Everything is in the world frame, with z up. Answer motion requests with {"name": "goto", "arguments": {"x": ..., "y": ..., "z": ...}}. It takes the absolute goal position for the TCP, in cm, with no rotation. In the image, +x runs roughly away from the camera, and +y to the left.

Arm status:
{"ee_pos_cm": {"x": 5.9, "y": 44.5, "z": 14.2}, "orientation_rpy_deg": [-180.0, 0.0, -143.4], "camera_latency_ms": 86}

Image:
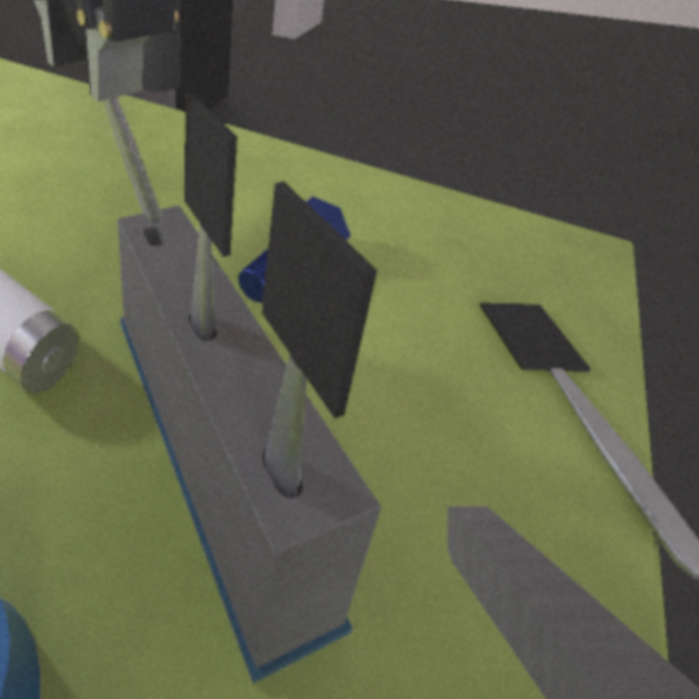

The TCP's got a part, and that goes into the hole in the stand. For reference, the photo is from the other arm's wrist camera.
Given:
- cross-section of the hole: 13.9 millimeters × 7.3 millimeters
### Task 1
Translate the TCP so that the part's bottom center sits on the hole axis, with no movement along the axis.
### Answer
{"name": "goto", "arguments": {"x": 6.3, "y": 44.6, "z": 14.2}}
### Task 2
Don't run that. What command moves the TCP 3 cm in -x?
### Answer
{"name": "goto", "arguments": {"x": 2.9, "y": 44.5, "z": 14.2}}
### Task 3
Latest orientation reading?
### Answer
[-180.0, 0.0, -143.4]
